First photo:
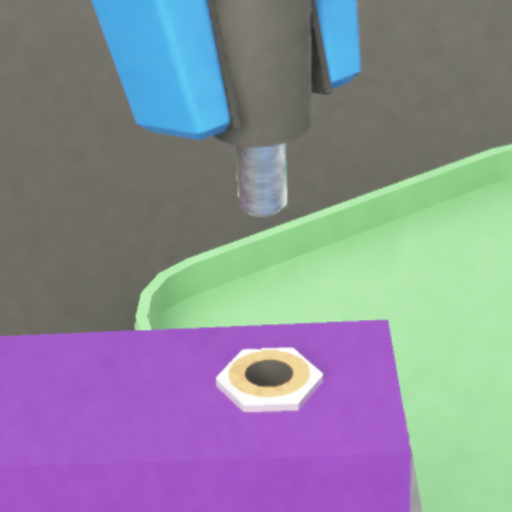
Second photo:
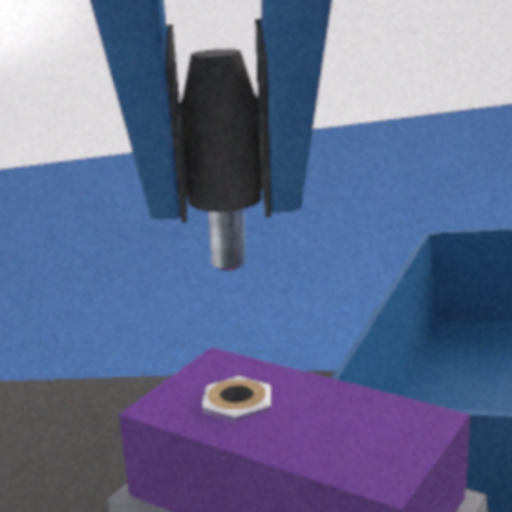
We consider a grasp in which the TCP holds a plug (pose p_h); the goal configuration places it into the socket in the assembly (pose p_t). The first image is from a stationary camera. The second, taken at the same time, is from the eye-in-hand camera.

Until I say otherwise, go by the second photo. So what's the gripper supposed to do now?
It's lined up and straight, so guide it straight in.
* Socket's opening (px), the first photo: (269,373)
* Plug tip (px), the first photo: (262,208)
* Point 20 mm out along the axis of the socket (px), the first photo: (264,233)
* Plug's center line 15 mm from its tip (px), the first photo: (258,90)
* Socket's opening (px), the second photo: (236,394)
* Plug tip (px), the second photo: (229,266)
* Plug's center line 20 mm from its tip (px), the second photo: (221,143)
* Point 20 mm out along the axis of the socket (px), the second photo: (229,286)
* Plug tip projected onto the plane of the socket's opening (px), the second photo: (237,394)
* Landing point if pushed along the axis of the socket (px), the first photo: (268,373)
